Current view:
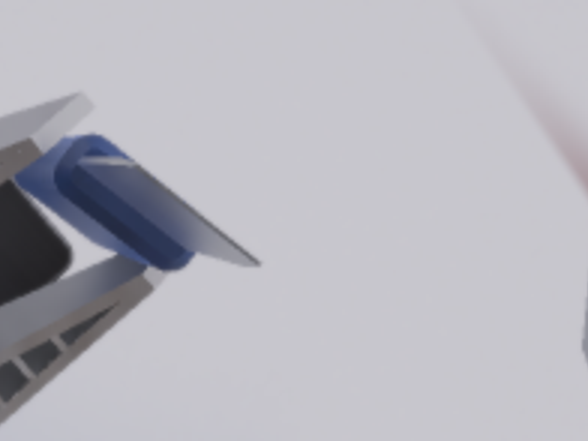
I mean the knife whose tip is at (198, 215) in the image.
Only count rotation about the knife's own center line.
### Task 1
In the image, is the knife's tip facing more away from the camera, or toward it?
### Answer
Toward
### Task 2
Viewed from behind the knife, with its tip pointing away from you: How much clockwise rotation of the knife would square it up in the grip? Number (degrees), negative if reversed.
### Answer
-12.7
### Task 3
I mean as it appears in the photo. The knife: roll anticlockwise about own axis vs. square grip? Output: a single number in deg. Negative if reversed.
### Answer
12.7
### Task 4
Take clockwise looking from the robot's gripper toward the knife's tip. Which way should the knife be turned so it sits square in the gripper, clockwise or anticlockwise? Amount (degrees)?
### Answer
12.7 deg anticlockwise
